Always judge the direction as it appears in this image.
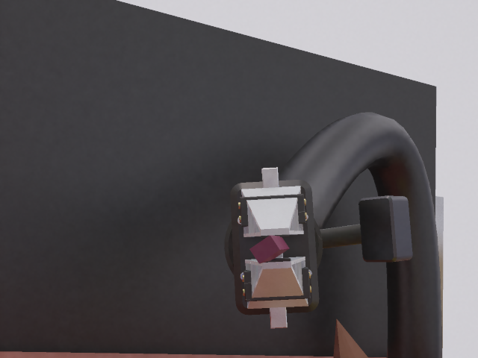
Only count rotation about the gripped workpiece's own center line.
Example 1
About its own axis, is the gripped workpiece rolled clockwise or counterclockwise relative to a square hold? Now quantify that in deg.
counterclockwise, 30.9°
